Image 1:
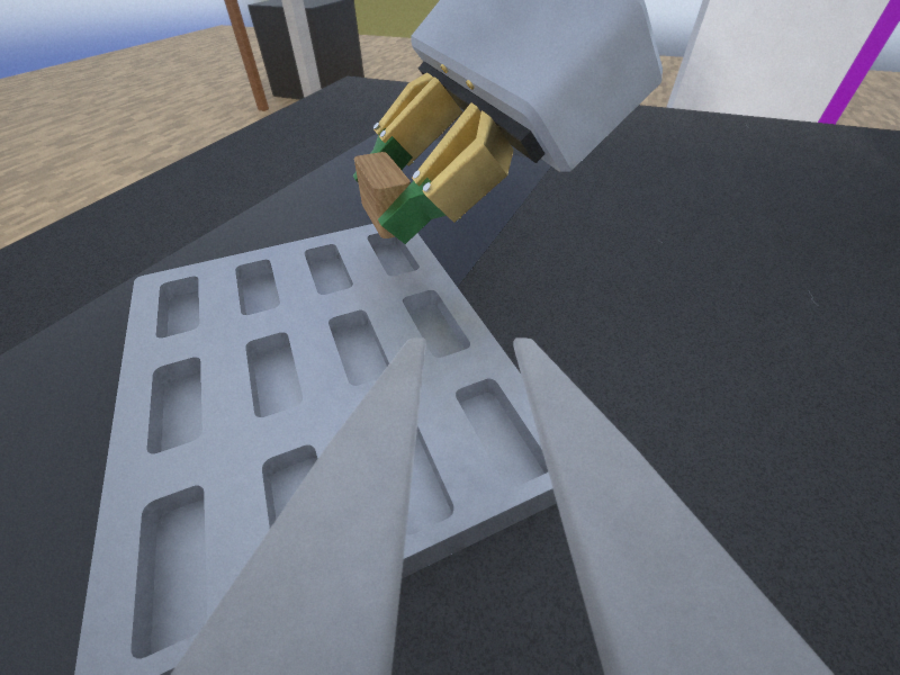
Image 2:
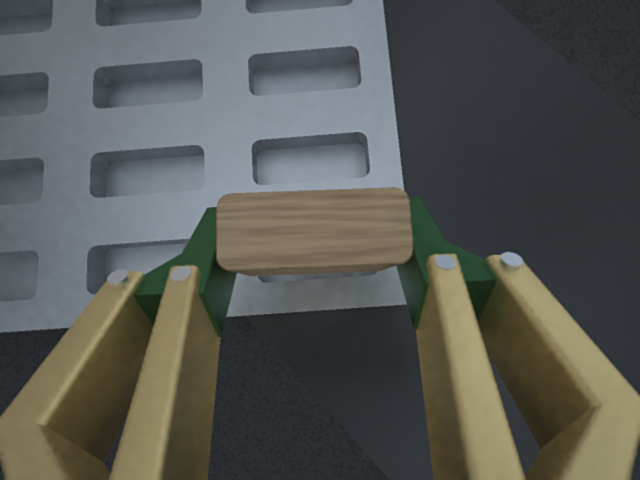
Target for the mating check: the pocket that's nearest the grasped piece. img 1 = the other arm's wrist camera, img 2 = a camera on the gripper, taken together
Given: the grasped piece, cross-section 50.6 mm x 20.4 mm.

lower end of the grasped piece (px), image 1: (387, 216)
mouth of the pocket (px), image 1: (392, 251)
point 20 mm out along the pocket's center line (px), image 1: (388, 224)
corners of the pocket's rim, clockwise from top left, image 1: (365, 235), (394, 229), (421, 269), (388, 277)
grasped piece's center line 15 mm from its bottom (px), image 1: (383, 193)
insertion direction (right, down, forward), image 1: [0.01, 0.70, 0.72]
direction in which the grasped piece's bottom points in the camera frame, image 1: [0.02, 0.72, 0.69]
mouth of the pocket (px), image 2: (316, 253)
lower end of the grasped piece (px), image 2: (314, 244)
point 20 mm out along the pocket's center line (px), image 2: (315, 247)
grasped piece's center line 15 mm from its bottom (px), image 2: (314, 237)
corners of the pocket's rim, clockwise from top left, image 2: (255, 233), (375, 224), (380, 274), (257, 283)
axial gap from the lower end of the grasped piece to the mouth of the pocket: 0.0251 m
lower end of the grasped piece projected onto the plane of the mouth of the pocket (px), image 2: (316, 253)
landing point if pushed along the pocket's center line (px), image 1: (391, 251)
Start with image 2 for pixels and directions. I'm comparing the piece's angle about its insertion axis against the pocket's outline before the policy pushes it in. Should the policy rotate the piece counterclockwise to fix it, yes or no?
Yes.
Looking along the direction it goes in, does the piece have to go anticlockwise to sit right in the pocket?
Yes
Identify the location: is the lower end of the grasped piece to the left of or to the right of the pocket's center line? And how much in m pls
0.0000 m
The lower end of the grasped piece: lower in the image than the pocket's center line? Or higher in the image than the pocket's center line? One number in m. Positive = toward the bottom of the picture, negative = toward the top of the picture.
-0.0004
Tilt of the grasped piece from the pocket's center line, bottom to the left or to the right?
left
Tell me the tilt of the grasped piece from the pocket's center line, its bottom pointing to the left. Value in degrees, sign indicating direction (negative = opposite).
+2
